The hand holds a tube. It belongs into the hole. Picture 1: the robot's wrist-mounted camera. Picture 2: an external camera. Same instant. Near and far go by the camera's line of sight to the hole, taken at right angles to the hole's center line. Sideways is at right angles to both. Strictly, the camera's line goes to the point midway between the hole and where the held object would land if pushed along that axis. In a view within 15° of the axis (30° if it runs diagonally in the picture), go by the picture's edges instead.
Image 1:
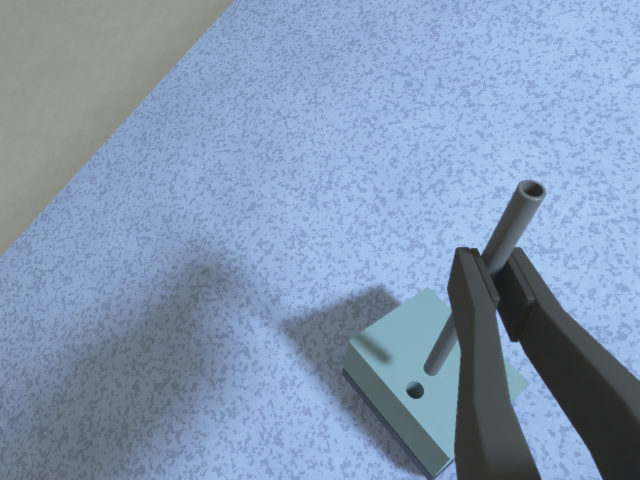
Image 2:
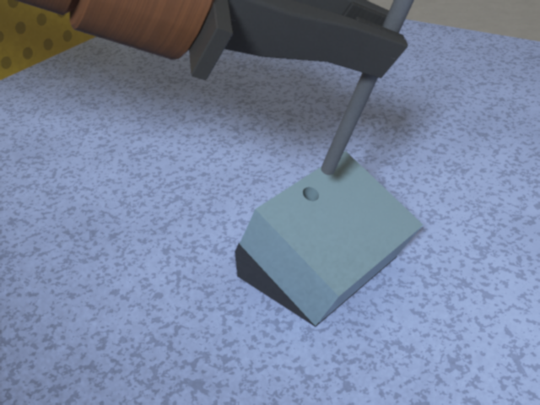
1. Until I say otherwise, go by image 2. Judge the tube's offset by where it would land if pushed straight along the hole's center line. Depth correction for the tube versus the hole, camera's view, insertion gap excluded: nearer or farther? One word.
farther
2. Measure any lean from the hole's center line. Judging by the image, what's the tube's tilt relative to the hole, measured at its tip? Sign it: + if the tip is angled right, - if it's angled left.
4°
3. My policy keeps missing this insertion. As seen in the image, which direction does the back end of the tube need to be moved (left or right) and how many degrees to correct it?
Right, 4 degrees
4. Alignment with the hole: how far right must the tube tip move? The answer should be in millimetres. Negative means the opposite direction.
-1.5
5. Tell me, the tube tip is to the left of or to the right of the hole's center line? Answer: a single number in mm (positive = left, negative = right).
-1.5
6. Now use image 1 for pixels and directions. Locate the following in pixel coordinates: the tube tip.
(431, 368)
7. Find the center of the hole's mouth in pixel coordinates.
(415, 389)
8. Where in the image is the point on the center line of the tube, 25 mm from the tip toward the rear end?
(442, 347)
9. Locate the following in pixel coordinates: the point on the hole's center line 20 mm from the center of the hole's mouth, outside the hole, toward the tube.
(422, 374)
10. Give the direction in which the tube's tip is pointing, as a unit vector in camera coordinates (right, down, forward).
[-0.02, 0.60, 0.80]
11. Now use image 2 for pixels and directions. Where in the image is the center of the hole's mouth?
(310, 194)
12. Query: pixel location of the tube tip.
(327, 169)
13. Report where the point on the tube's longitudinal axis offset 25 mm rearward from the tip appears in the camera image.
(341, 139)
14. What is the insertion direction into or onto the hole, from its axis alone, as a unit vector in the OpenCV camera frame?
[-0.27, 0.57, 0.78]
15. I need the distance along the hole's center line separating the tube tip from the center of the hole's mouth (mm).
26.9
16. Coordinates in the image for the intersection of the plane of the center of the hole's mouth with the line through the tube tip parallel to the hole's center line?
(311, 198)
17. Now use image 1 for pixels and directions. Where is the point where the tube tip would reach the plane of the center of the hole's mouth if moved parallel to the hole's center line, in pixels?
(420, 390)
